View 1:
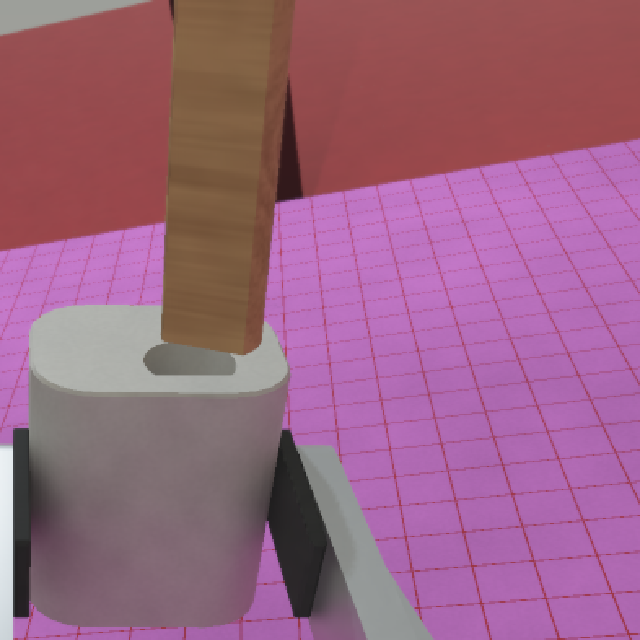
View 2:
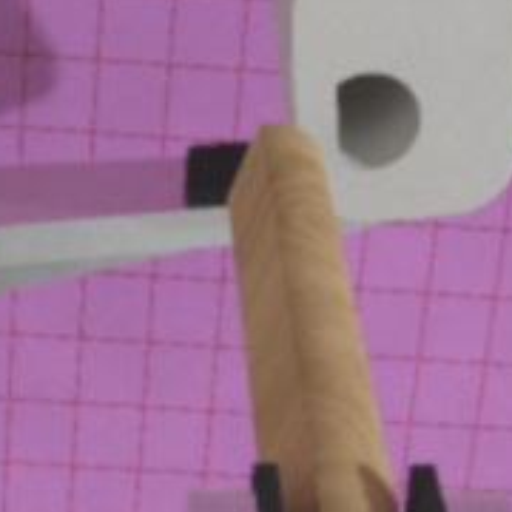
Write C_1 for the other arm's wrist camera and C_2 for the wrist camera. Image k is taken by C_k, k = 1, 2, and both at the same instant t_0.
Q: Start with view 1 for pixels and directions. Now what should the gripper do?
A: Swing the held insert's back end 2 degrees right, pivoting on its tip. Turn it 26 degrees counterclockwise, as seen from its back end. Shift the held insert 2.1 mm left and 11.1 mm away from the camera. Then push it straight in.
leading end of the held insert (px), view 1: [211, 336]
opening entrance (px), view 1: [189, 362]
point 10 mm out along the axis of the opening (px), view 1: [197, 289]
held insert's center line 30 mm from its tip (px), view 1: [230, 60]
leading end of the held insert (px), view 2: [271, 171]
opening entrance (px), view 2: [368, 122]
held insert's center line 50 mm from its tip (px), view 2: [310, 415]
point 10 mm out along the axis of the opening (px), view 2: [378, 163]
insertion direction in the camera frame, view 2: [-0.01, -0.61, 0.79]
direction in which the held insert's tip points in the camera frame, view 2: [-0.01, -0.58, 0.81]
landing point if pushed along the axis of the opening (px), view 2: [265, 133]
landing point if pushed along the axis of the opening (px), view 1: [202, 407]

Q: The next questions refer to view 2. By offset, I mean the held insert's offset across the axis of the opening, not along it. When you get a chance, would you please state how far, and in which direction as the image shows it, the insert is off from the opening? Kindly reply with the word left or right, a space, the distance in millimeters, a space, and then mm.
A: left 11.2 mm

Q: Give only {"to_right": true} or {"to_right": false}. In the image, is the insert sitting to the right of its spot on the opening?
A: {"to_right": false}
